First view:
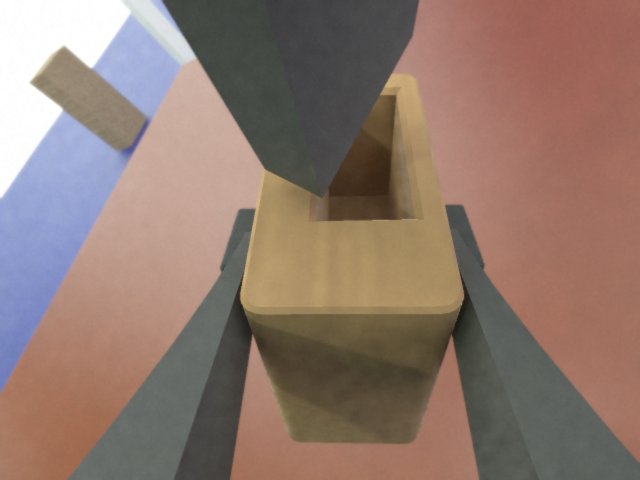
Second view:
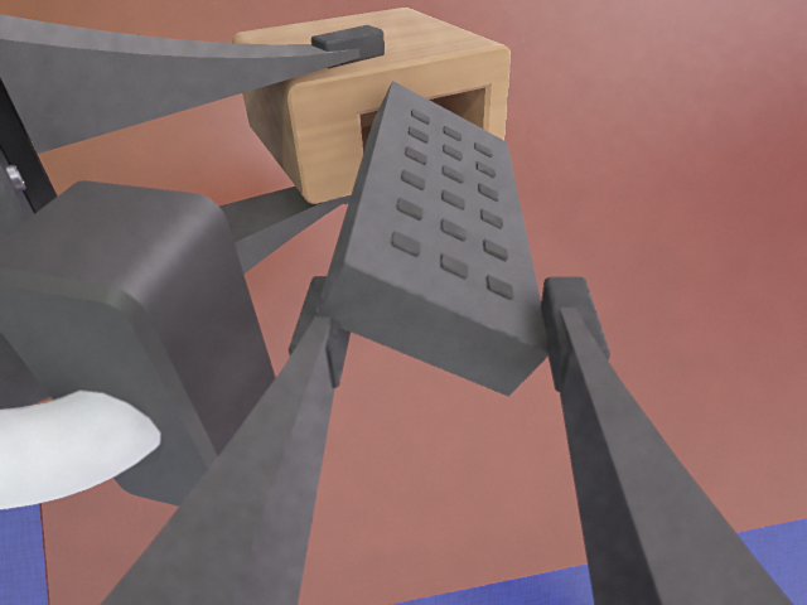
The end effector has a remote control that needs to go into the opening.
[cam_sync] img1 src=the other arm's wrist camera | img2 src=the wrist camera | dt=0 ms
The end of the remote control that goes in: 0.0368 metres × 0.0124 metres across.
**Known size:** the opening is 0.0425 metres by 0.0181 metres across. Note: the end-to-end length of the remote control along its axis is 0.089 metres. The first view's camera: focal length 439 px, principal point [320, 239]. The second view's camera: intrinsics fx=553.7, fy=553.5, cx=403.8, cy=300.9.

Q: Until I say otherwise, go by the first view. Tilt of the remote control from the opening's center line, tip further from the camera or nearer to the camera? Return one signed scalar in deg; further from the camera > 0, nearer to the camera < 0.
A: 30
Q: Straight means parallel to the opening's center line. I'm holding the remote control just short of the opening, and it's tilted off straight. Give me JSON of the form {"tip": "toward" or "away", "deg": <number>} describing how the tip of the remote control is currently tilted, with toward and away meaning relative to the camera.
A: {"tip": "away", "deg": 30}
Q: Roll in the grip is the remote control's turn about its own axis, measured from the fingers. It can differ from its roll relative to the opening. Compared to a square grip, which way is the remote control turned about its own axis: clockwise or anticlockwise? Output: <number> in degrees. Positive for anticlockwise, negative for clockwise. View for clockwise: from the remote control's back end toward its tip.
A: -29
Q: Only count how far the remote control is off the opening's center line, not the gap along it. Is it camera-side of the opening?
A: Yes.
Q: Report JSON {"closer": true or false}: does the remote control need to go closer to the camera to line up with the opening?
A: {"closer": false}
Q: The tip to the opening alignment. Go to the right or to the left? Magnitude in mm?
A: right, 4 mm
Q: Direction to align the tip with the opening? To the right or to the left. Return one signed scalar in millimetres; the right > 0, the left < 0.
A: 4
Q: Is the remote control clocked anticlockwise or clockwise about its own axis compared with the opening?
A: clockwise
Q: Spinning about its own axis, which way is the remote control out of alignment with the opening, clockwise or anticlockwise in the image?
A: It's out clockwise.
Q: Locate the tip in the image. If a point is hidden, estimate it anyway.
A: [339, 102]
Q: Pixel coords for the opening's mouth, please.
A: [362, 144]
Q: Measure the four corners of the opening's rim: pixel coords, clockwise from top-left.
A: [322, 92], [396, 89], [415, 214], [316, 216]
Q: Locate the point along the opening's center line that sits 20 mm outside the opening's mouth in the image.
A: [363, 53]
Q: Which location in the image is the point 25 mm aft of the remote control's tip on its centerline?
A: [331, 12]
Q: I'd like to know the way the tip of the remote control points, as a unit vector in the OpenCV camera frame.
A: [0.09, 0.19, 0.98]
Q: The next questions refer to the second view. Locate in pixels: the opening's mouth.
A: [427, 131]
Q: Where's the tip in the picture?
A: [440, 130]
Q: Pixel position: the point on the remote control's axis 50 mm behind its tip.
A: [437, 217]
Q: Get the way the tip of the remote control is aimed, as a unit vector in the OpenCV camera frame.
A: [0.06, -0.62, 0.79]
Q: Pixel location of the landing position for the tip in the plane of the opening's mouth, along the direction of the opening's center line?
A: [422, 118]
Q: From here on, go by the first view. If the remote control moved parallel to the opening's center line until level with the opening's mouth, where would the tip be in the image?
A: [341, 150]
